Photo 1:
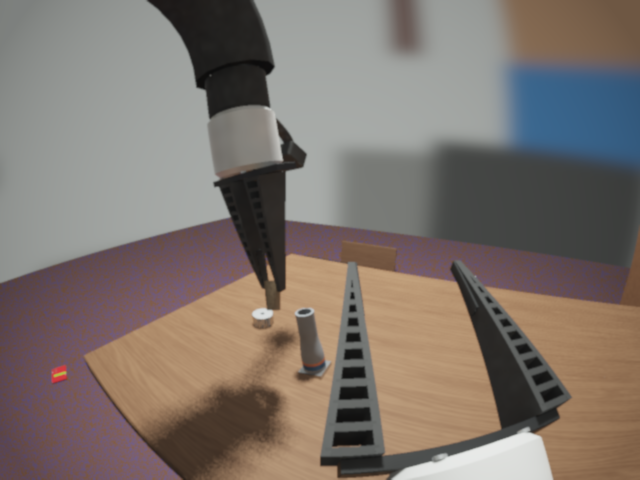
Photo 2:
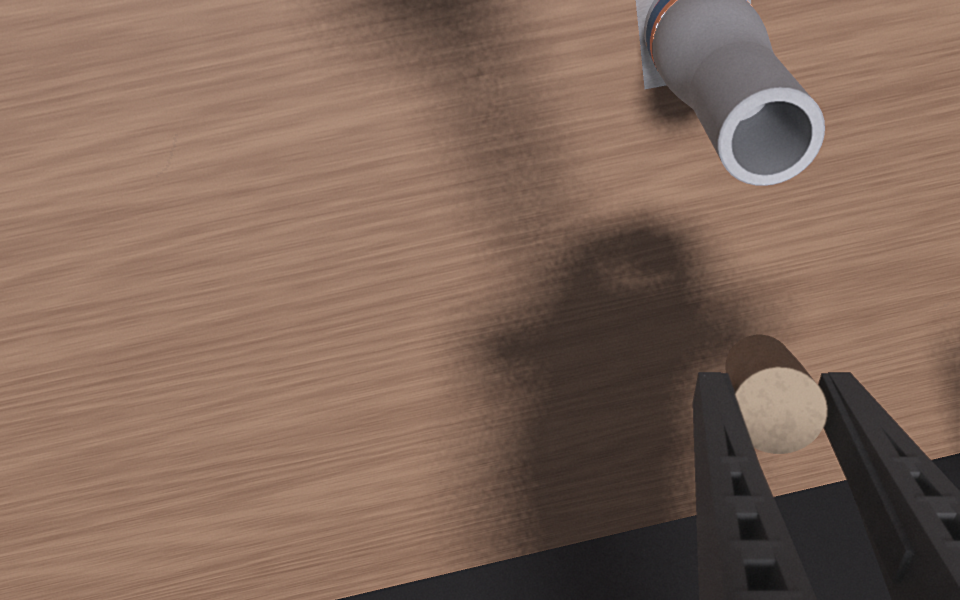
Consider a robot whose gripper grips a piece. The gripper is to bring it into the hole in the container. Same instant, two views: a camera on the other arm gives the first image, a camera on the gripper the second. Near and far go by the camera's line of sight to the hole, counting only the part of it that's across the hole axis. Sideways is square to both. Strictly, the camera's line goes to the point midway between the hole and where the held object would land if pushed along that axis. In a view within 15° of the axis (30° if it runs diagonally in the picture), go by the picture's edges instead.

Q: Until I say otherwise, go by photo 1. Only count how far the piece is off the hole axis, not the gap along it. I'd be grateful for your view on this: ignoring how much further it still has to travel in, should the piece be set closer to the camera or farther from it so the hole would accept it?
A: farther
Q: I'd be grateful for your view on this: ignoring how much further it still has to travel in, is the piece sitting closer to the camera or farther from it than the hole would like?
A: closer
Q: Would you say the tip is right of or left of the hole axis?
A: Left
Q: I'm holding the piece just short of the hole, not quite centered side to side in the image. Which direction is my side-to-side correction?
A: Rightward.
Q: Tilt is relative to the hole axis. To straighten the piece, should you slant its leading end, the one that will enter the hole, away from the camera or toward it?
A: away
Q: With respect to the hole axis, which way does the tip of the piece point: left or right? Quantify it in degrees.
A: Left, 8 deg
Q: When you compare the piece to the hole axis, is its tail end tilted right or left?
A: Right
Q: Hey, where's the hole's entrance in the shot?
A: (304, 311)
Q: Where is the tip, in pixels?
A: (273, 310)
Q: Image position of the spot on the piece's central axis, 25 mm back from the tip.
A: (272, 284)
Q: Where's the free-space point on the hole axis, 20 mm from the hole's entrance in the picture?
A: (301, 295)
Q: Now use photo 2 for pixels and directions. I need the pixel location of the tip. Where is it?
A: (758, 365)
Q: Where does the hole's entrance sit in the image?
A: (771, 139)
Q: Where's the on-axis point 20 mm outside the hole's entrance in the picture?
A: (801, 182)
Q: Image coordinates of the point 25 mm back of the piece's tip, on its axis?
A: (775, 404)
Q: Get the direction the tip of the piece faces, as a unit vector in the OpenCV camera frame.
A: [0.18, -0.21, 0.96]
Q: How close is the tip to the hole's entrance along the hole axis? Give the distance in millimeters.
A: 21.0 mm
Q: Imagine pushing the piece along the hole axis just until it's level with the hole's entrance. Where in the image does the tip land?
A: (734, 309)
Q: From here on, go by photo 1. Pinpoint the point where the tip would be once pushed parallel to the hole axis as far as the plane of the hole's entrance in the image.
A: (277, 328)
